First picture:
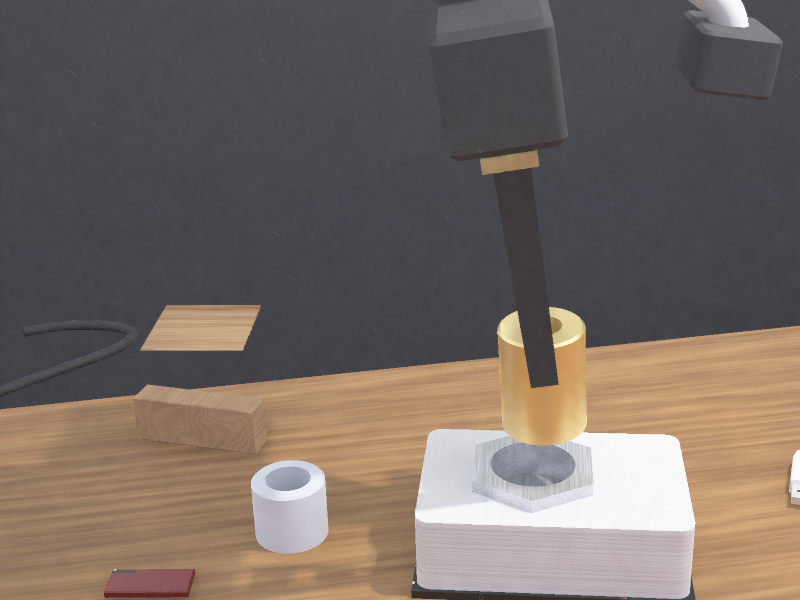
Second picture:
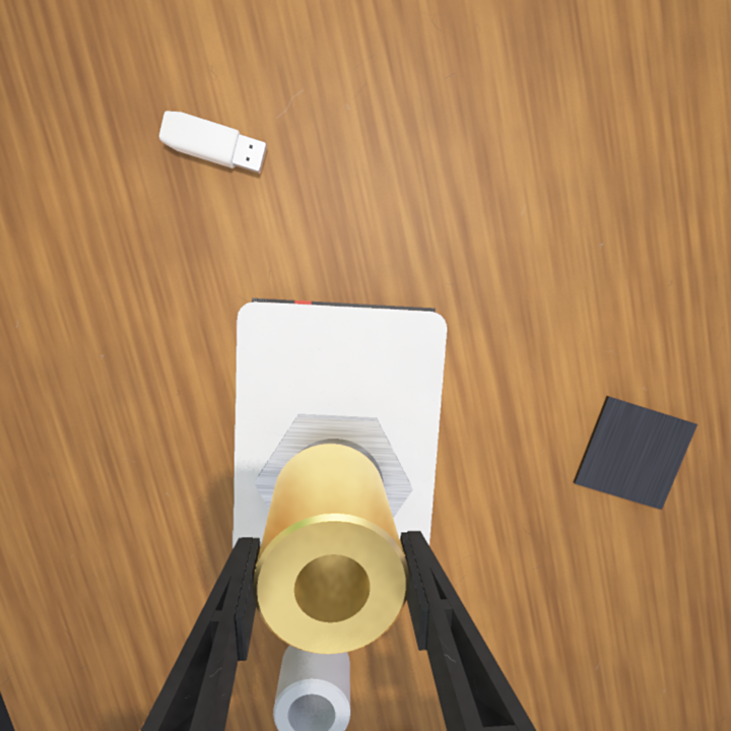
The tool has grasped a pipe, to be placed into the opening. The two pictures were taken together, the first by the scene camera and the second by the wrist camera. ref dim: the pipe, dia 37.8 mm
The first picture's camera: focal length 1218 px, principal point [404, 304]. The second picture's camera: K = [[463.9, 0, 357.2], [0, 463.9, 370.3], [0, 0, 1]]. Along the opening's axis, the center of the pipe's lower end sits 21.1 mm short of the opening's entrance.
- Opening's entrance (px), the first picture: [532, 463]
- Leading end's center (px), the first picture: [544, 422]
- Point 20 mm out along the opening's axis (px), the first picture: [533, 425]
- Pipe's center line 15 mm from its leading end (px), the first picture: [543, 393]
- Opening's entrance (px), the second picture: [334, 486]
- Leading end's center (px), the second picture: [329, 496]
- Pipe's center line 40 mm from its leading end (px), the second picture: [331, 565]
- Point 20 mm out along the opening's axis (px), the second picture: [332, 508]
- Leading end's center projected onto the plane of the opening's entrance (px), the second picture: [331, 474]
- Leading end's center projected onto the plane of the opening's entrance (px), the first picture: [543, 462]

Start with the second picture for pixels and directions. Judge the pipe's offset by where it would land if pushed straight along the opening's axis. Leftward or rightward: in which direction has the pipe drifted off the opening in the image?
Leftward

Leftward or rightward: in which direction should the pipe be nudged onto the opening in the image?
Rightward

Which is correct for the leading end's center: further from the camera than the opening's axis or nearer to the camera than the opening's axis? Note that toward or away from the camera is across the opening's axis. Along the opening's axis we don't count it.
Nearer

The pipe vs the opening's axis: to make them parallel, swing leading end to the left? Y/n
No

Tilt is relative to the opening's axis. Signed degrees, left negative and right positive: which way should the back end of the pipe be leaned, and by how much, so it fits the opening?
-3°

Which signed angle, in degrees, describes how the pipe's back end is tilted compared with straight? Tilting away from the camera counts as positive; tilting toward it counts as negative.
+2°
